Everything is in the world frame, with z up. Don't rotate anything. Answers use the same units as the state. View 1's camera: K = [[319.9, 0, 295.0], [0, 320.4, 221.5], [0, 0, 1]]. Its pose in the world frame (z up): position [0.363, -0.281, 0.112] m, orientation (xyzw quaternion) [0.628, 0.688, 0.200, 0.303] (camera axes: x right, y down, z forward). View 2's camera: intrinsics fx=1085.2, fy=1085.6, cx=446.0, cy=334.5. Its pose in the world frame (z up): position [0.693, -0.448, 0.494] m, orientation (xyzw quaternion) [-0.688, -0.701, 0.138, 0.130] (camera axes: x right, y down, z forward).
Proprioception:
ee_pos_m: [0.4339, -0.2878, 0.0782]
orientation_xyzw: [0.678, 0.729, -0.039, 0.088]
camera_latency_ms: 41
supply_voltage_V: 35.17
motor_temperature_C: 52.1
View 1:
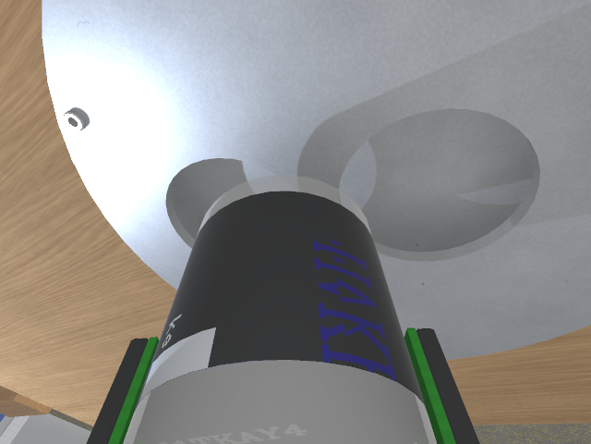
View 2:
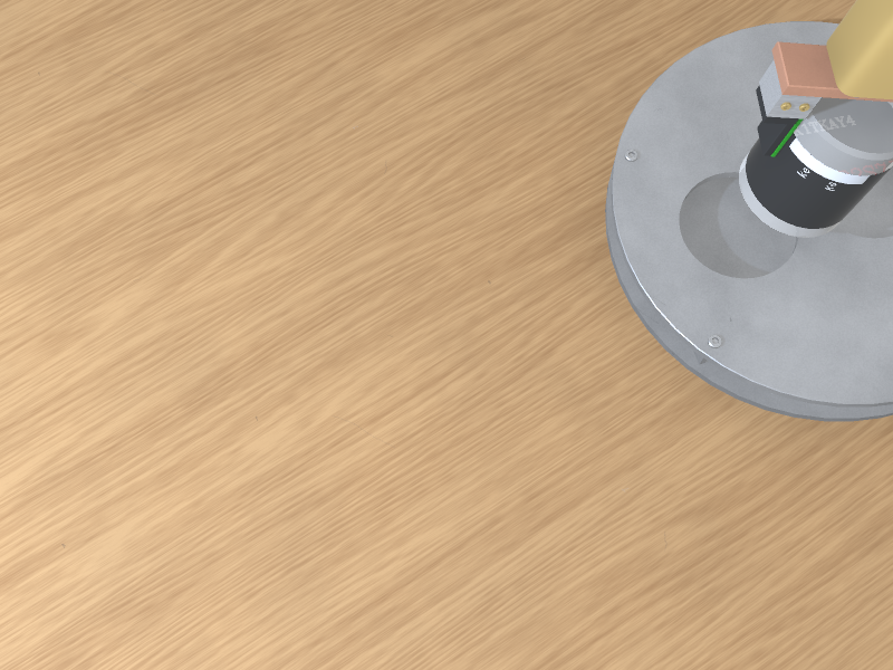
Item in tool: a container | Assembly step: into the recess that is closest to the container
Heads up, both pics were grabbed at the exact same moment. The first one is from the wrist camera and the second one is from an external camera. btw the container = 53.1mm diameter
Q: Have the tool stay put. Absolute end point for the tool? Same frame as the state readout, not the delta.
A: [0.4339, -0.2878, 0.0782]
